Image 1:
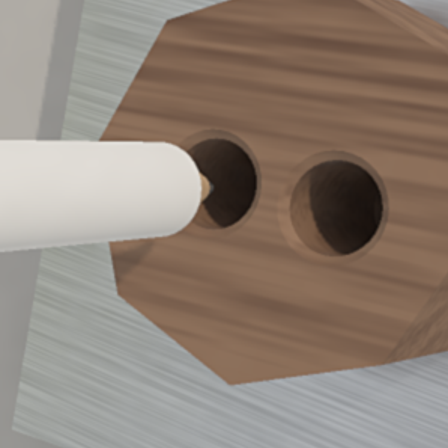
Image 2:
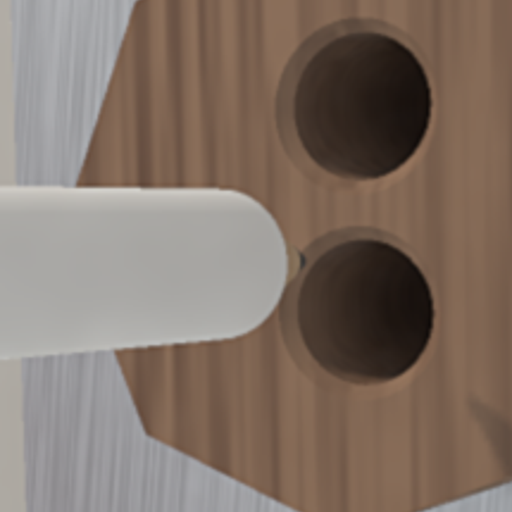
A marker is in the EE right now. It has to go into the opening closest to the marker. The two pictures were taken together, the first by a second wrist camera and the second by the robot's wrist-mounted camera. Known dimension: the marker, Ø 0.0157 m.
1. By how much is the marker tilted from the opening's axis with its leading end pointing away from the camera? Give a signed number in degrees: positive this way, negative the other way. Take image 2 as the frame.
2
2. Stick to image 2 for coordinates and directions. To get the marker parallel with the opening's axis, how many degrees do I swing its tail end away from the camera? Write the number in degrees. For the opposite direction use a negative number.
2
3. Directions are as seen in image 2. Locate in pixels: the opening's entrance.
[358, 313]
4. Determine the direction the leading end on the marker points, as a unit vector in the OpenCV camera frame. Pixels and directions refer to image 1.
[0.62, -0.07, 0.78]
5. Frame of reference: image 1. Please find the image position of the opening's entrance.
[210, 184]
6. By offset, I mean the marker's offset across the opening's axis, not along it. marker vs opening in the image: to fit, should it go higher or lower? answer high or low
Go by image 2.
low
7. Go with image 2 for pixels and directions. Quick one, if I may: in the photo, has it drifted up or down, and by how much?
Up, 7 mm
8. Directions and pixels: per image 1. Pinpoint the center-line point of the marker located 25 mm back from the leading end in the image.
[142, 190]
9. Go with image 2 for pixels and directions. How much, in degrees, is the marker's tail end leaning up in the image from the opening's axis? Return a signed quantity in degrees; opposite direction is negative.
2
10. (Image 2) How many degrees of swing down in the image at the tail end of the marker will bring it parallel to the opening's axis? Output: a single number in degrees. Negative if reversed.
2
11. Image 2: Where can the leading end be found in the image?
[299, 261]
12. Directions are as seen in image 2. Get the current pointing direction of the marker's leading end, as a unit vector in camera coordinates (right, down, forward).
[0.62, -0.07, 0.78]
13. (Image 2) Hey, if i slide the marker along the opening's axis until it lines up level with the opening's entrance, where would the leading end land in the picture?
[354, 255]
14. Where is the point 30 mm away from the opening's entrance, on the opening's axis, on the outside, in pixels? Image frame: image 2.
[233, 333]
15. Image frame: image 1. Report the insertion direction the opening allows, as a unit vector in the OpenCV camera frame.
[0.65, -0.04, 0.76]
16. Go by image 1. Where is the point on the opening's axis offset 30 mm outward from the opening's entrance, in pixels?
[129, 181]
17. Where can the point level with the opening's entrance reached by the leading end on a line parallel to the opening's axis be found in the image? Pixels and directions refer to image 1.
[244, 188]
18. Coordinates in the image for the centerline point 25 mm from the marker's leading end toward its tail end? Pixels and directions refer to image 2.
[193, 265]
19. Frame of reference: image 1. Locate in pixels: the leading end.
[209, 187]
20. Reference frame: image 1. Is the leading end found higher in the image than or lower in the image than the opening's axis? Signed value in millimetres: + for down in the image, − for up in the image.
1
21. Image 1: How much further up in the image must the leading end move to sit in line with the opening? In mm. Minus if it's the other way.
1
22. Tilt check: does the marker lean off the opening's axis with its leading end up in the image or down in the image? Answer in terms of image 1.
up
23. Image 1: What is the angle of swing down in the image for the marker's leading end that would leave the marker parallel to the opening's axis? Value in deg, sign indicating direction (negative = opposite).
2
